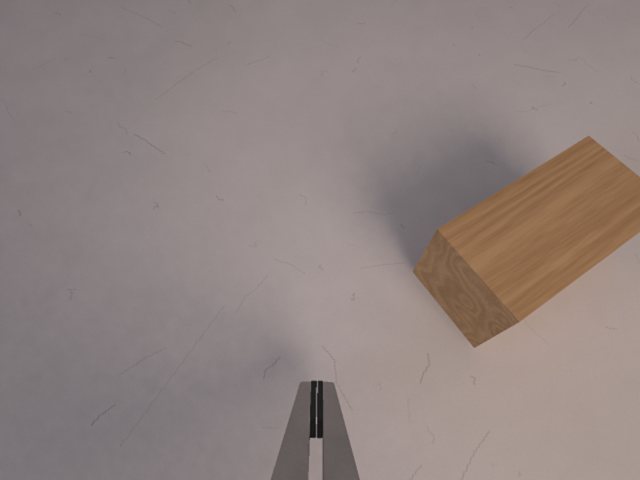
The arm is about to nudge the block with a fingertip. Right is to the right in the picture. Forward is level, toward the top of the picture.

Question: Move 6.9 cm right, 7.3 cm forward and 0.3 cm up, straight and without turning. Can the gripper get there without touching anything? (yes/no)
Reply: no

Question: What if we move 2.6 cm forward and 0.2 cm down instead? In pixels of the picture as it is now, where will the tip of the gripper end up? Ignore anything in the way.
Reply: [317, 316]
